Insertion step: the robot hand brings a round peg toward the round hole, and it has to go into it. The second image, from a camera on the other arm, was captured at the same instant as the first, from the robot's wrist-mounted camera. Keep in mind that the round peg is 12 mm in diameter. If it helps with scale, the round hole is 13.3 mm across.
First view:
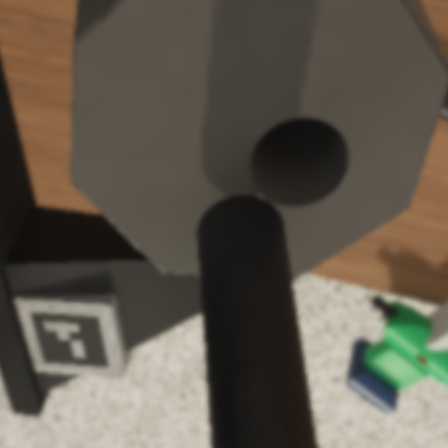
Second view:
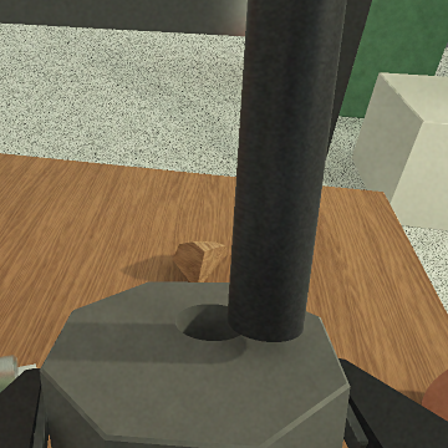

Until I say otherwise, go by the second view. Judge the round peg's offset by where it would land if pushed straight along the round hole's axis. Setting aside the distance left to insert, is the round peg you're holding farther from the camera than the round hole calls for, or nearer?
Nearer

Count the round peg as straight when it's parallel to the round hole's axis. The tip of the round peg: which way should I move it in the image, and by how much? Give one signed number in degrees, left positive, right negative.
-2.4°

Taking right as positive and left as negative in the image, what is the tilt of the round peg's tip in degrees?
-2.4°
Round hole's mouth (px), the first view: x=299, y=163
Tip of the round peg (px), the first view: x=240, y=232
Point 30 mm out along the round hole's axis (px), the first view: x=327, y=307
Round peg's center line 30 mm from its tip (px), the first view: x=258, y=391
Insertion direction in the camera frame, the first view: [-0.02, -0.75, 0.66]
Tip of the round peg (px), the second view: x=264, y=322
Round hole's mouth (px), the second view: x=211, y=321
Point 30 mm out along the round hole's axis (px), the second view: x=211, y=158
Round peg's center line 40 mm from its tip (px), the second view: x=290, y=58
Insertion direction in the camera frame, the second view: [0.07, 0.93, 0.36]
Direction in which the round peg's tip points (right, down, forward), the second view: [0.03, 0.93, 0.36]
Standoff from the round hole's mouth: 4 mm
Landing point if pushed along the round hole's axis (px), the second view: x=263, y=343
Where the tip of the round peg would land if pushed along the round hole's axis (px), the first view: x=238, y=214

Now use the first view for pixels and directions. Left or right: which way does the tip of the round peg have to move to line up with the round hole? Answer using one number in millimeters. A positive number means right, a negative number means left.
9

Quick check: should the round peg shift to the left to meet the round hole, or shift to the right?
It should shift to the right.
